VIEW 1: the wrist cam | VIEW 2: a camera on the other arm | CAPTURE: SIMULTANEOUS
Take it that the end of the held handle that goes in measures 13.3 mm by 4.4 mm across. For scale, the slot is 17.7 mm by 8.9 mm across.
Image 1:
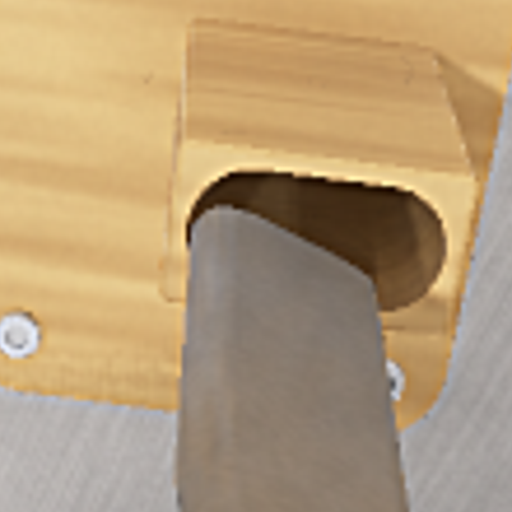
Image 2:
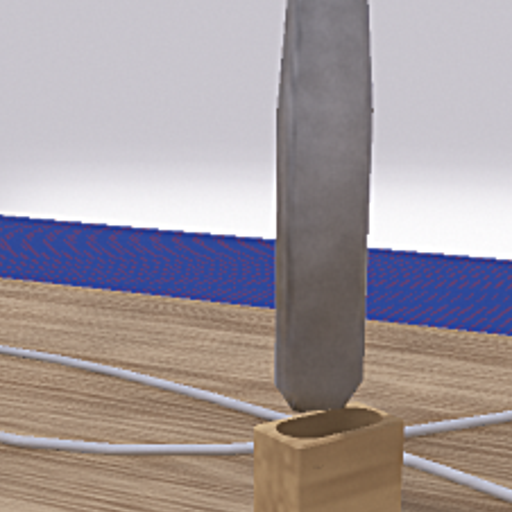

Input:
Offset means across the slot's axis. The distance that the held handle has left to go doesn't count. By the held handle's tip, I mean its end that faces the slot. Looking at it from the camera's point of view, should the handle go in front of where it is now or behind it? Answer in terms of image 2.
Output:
behind
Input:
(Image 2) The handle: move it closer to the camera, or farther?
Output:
Farther
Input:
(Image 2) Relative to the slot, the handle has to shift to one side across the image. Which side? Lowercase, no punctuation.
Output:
right
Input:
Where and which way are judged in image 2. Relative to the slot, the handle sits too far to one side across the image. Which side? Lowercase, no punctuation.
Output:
left
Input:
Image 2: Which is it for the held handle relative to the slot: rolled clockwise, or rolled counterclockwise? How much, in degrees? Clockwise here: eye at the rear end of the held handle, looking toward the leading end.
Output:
Clockwise, 19 degrees
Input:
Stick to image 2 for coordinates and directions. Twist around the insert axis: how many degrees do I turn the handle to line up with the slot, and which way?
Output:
19°, counterclockwise
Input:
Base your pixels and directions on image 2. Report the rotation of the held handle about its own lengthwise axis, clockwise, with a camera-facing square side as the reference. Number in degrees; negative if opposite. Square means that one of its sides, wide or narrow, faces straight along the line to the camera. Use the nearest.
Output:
-20
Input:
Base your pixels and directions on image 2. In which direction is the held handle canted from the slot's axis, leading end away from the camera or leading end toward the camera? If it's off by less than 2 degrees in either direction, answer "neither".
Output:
neither
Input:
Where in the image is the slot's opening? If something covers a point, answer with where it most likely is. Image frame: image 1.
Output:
(315, 242)
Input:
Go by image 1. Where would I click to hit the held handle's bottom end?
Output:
(282, 250)
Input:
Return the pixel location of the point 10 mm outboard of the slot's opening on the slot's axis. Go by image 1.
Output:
(320, 289)
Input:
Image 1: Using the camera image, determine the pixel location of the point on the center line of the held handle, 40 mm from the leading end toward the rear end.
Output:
(293, 492)
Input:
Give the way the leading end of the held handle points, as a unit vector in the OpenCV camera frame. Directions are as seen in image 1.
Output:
[0.08, -0.49, 0.87]
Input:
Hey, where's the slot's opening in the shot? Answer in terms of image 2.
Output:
(330, 422)
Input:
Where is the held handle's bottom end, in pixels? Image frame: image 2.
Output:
(318, 407)
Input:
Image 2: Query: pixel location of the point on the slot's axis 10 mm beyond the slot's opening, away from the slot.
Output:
(331, 356)
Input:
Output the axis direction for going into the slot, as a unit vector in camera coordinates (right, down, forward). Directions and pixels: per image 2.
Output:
[-0.01, 0.94, 0.33]
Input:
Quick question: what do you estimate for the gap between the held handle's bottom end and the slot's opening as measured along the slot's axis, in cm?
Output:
0.3 cm
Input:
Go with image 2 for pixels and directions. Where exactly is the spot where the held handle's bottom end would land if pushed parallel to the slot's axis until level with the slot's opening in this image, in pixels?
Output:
(318, 425)
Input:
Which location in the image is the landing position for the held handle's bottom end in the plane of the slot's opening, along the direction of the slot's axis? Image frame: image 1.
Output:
(282, 238)
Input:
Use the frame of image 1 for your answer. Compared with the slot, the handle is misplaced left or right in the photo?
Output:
Left
